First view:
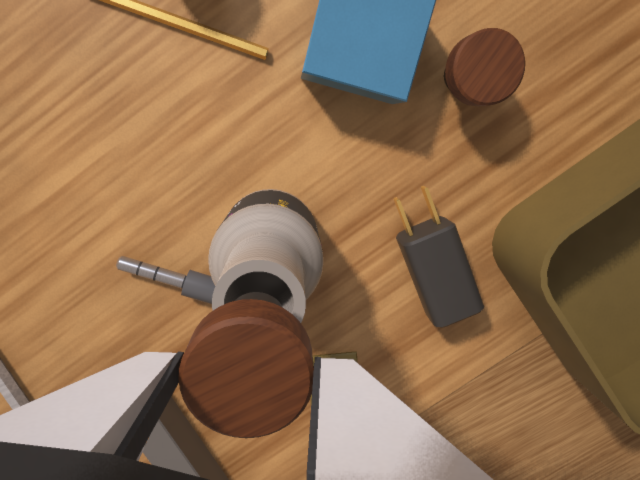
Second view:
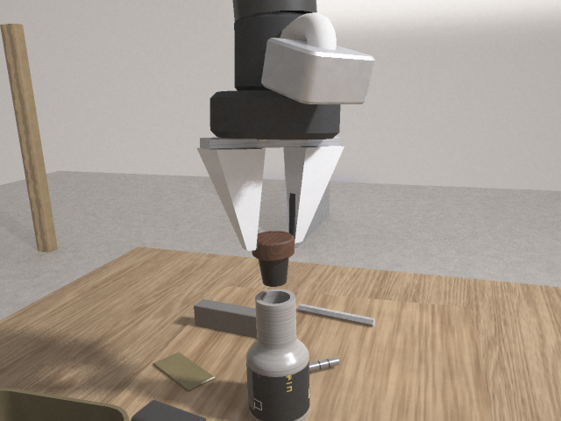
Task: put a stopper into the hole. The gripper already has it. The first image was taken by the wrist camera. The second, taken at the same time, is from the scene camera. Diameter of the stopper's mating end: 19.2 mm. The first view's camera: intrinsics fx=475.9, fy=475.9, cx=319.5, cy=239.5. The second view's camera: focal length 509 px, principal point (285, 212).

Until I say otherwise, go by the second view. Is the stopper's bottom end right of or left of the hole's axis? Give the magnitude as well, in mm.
0 mm
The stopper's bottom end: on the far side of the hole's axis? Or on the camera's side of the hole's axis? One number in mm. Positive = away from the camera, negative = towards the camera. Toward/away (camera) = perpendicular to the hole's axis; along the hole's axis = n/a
0
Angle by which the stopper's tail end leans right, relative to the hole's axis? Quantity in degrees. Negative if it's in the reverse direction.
0
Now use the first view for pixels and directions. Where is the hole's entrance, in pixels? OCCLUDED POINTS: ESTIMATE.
(259, 304)
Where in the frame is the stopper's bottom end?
(256, 319)
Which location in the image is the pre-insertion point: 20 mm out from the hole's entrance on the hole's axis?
(253, 335)
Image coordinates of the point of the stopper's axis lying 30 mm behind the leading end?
(247, 380)
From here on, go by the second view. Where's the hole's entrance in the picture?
(275, 297)
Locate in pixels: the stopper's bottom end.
(274, 281)
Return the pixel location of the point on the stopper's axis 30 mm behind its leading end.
(272, 237)
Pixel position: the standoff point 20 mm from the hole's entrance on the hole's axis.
(274, 268)
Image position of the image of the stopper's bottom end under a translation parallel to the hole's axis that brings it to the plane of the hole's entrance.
(275, 297)
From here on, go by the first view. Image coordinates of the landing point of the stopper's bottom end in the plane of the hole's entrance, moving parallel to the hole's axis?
(259, 304)
